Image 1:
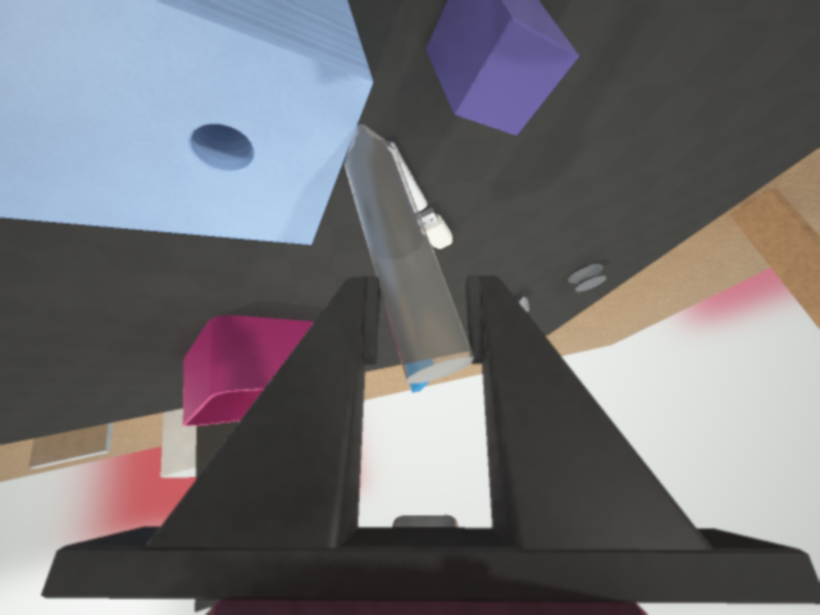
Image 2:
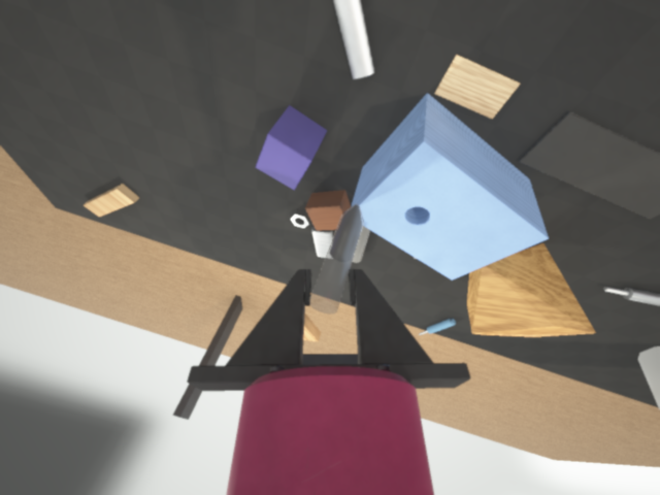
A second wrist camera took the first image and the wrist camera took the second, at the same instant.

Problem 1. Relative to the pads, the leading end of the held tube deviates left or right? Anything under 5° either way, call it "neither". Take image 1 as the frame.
left

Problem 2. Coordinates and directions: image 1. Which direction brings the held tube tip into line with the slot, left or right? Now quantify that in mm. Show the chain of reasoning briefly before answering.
Leading end at (360, 130), slot at (223, 150)
Gap along the axis ≈ 1.2 mm
Pushed straight in, it lands at (360, 127)
Its miss has a component of 139.6 px right
Scale that way ≈ 3.9 px/mm
Offset = 139.6 / 3.9 = 35.8 mm
Final answer: 35.8 mm left
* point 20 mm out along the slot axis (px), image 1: (225, 208)
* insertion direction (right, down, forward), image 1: [-0.25, -0.88, 0.39]
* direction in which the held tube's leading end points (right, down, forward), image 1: [-0.29, -0.87, 0.39]
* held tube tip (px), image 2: (357, 205)
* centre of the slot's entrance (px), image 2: (417, 216)
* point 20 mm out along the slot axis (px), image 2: (415, 241)
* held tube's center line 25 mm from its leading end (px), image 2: (347, 235)
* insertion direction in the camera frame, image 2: [0.23, -0.76, 0.61]
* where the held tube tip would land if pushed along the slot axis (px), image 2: (357, 204)
